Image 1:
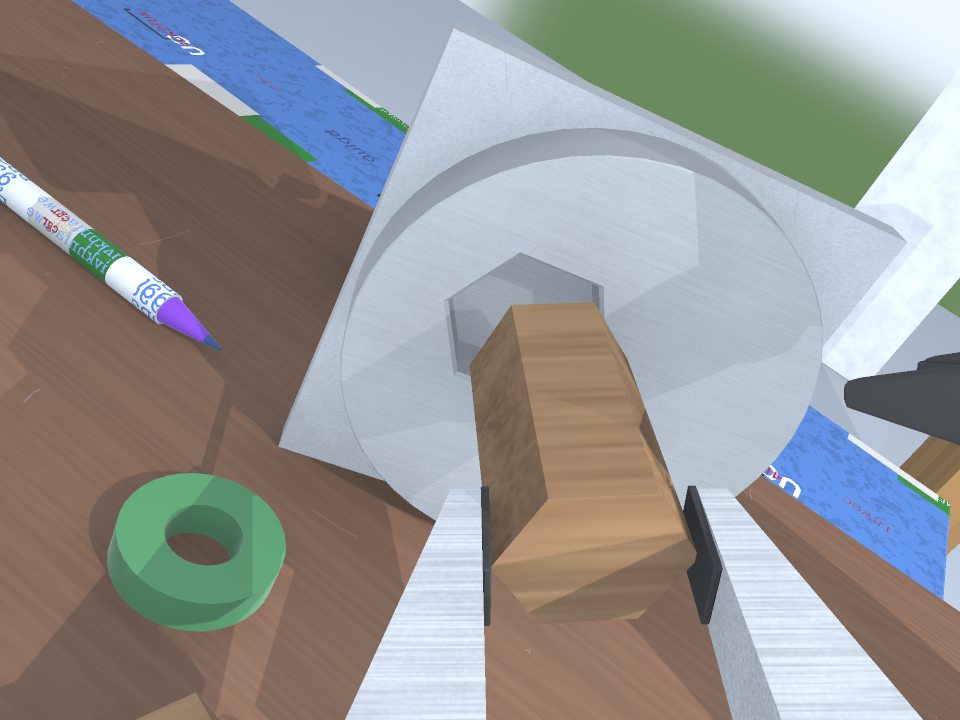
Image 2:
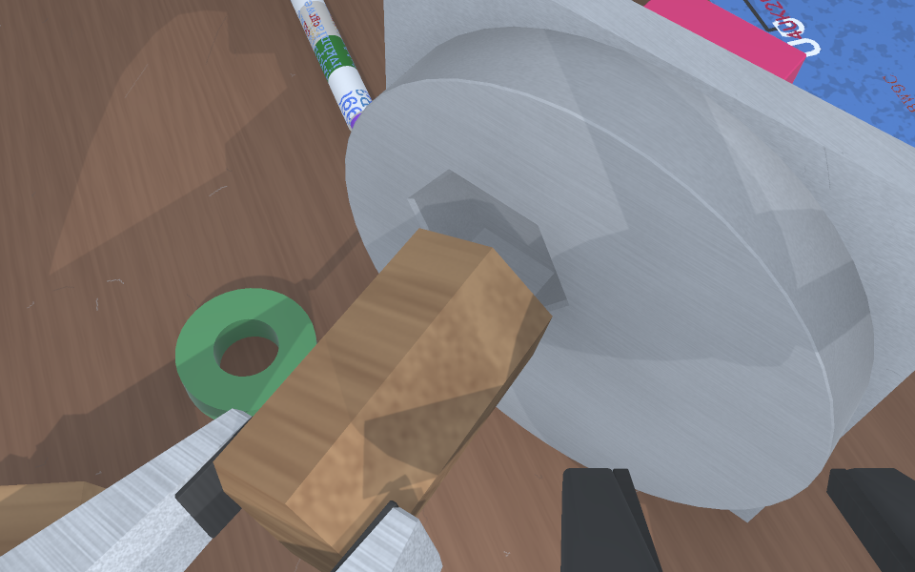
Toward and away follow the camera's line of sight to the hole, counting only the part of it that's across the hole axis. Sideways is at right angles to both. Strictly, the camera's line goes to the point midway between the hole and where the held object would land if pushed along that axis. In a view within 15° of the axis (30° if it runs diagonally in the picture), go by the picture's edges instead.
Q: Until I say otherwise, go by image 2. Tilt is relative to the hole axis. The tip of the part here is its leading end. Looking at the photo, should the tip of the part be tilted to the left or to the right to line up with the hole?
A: To the right.
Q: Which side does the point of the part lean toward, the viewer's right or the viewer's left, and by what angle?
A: The viewer's left, 3°
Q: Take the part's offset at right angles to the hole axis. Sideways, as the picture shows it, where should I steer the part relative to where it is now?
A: Further left
